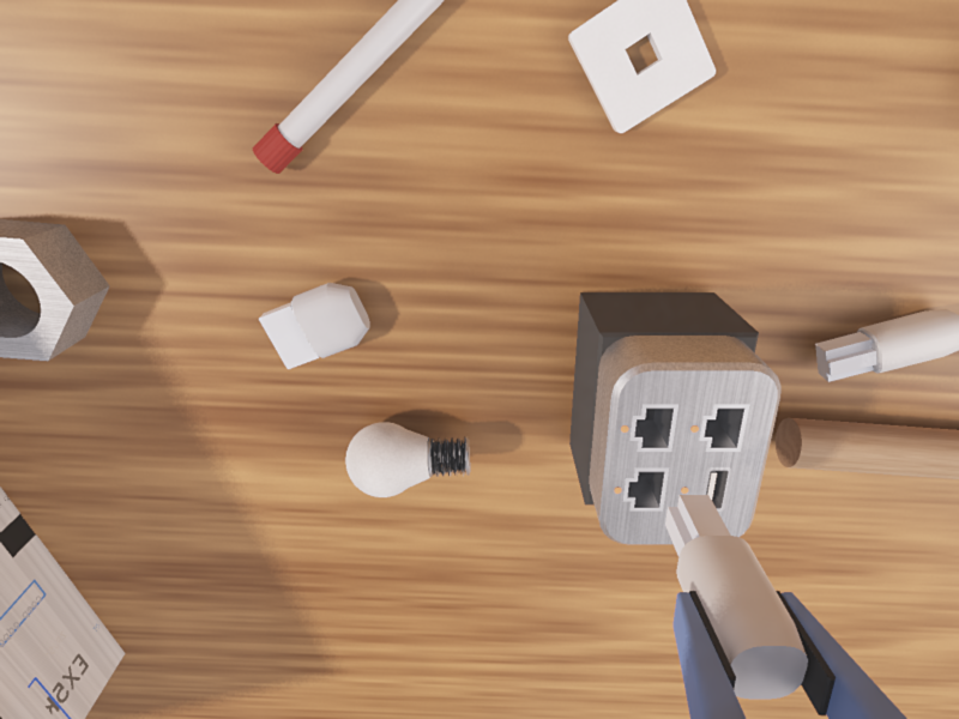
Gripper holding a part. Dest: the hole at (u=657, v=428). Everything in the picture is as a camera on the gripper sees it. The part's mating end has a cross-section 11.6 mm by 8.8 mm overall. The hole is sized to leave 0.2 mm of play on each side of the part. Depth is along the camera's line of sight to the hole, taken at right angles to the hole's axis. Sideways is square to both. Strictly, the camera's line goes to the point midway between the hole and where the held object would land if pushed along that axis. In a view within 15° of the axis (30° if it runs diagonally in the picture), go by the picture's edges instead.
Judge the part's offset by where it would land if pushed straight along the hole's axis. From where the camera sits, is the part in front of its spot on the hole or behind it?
behind

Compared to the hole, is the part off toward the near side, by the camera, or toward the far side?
Toward the far side, 9 mm.
